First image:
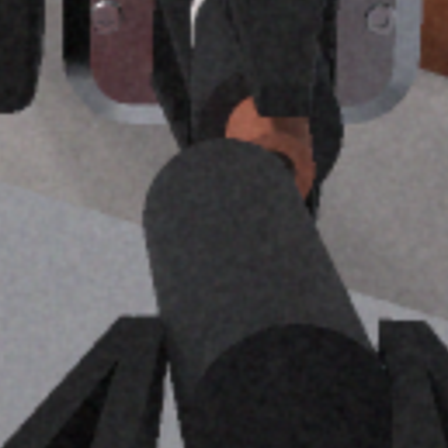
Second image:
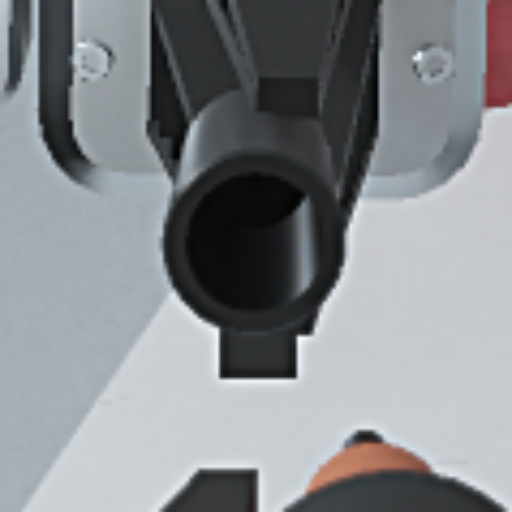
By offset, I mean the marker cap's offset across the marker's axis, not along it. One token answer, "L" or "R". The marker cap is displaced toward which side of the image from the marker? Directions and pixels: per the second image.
L
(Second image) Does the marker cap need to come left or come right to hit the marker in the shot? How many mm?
Right, 5.2 mm
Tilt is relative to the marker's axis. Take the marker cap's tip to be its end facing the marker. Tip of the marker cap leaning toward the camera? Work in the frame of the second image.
Yes
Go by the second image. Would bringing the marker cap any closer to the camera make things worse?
Yes
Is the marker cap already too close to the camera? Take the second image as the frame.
Yes
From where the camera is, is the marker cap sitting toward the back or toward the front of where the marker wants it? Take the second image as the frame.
front
